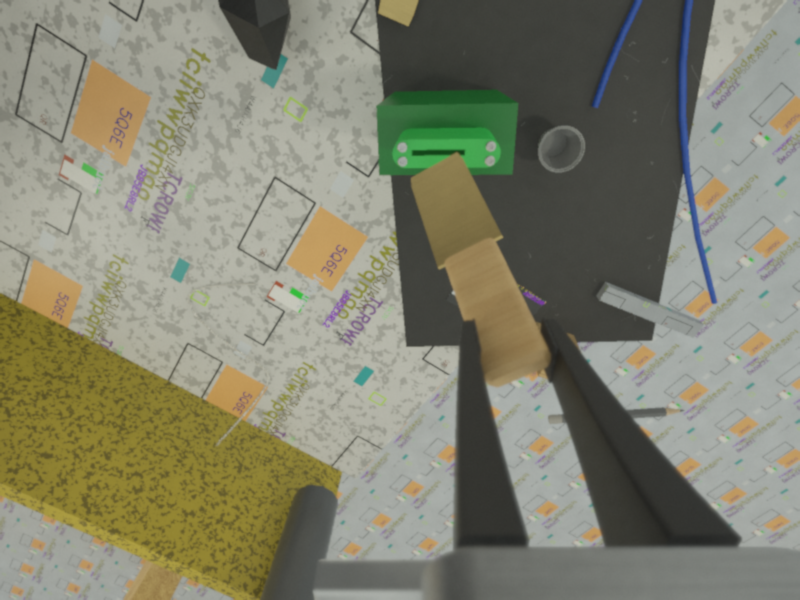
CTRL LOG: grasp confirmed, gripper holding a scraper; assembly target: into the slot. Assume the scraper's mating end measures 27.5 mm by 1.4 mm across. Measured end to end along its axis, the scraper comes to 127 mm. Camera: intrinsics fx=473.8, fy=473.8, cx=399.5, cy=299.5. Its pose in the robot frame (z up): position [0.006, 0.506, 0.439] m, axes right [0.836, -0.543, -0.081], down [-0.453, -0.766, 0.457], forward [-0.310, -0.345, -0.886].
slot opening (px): (438, 152)
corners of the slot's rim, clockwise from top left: (411, 149), (465, 149), (465, 155), (411, 155)
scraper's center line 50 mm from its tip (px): (458, 225)
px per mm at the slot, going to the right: 1.8
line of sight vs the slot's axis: 10°
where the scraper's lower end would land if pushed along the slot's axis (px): (434, 154)
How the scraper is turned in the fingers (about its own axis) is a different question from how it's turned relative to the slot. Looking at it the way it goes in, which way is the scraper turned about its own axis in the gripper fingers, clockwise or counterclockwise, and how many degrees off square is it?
26° counterclockwise
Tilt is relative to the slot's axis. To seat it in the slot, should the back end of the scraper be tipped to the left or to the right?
left
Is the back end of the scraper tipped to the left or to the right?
right
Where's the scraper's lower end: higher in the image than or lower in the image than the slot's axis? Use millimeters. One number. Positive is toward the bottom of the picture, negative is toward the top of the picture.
1.1
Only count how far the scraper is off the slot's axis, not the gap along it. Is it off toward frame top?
No
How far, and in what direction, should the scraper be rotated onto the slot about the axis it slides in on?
27 degrees clockwise
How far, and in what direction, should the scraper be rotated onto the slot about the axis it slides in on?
27 degrees clockwise
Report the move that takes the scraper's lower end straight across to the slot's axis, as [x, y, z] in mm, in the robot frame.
[2.0, 0.0, 0.0]
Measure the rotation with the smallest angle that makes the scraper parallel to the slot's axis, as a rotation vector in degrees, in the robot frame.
[-22, -2, 0]
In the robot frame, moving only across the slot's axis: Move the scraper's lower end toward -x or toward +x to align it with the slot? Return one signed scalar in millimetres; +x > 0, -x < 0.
2.0
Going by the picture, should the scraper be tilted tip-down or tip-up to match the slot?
tip-down
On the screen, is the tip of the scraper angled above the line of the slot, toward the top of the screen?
Yes
